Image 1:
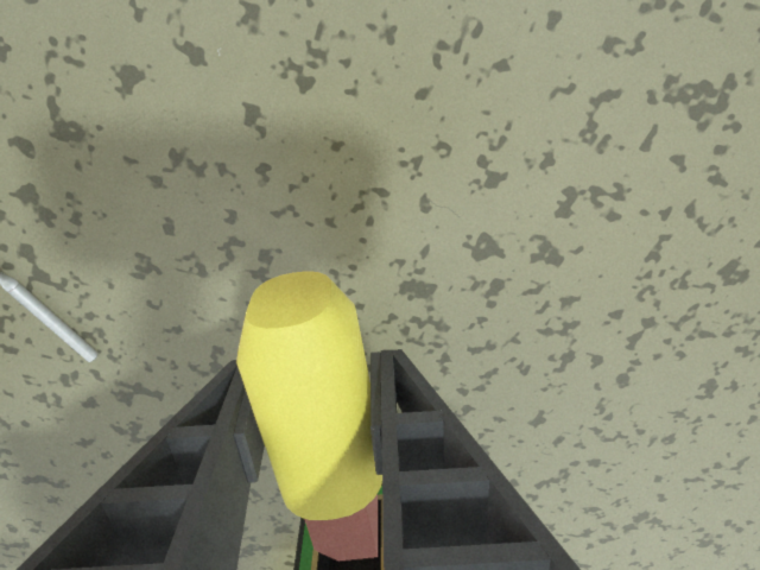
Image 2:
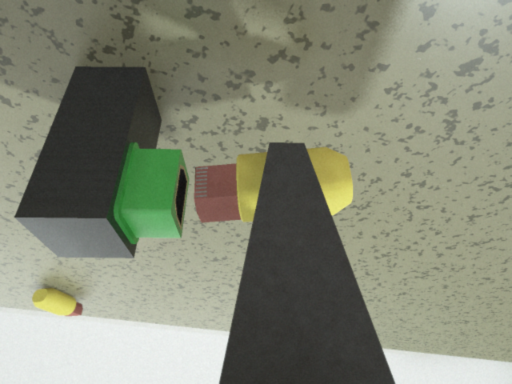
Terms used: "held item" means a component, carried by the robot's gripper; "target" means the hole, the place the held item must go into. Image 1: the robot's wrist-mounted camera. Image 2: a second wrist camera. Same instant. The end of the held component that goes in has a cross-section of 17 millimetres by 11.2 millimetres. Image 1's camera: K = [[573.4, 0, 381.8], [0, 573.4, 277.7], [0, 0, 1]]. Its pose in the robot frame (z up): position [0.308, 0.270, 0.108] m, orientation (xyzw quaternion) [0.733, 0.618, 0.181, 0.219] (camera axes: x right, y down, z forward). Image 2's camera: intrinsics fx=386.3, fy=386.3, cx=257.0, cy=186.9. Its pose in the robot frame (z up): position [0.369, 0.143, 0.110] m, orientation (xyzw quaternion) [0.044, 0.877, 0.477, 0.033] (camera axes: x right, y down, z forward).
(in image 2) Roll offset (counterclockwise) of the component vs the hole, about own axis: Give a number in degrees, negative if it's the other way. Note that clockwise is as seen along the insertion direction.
1
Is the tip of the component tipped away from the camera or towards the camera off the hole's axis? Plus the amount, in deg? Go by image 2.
2 deg away
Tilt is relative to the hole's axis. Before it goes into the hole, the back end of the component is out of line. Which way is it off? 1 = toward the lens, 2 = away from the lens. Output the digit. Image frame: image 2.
1
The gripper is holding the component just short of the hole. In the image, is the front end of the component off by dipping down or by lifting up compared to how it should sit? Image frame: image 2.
down
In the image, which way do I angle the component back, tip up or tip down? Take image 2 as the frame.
Tip up
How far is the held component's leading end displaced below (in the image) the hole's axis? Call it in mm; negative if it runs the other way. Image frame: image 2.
-0.8
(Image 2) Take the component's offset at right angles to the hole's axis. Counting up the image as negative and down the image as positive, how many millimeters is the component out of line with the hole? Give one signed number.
-0.8 mm
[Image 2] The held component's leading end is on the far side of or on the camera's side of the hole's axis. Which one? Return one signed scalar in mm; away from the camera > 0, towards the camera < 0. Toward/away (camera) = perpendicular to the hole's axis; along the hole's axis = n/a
0.4
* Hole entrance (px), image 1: x=350, y=540
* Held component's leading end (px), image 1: x=347, y=518
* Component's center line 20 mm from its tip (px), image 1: x=327, y=440
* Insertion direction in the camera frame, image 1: [0.07, 0.84, 0.54]
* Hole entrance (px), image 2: x=181, y=193
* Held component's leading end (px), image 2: x=198, y=191
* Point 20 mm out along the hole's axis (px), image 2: x=242, y=194
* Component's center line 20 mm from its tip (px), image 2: x=259, y=186
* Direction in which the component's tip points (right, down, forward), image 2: [-1.00, 0.08, 0.04]
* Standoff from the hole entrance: 5.5 mm
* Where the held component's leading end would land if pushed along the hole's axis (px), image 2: x=181, y=191
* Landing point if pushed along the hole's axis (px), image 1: x=350, y=536
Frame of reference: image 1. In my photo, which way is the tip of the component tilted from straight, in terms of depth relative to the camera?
Toward the camera
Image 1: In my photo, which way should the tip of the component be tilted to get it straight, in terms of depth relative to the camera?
Away from the camera
